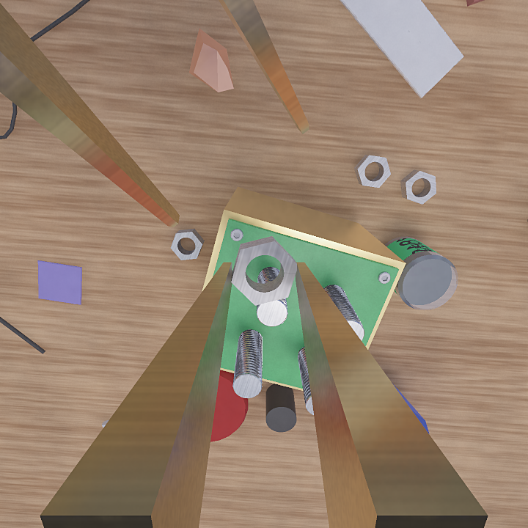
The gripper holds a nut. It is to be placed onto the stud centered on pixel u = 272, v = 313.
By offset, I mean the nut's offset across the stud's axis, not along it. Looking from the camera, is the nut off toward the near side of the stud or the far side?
Near side
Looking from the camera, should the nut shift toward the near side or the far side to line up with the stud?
Far side
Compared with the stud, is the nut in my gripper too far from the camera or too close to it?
It's too close to the camera.
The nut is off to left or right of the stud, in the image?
Left
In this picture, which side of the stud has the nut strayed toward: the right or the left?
It has strayed toward the left.
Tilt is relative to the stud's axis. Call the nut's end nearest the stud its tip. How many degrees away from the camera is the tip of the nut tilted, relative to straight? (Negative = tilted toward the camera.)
4.4°
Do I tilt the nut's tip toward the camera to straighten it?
Yes.
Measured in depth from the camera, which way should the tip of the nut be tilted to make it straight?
Toward the camera
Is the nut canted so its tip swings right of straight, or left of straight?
Left
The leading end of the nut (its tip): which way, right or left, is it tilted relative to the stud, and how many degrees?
Left, 3.9°
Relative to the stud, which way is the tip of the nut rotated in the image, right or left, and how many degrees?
Left, 3.9 degrees
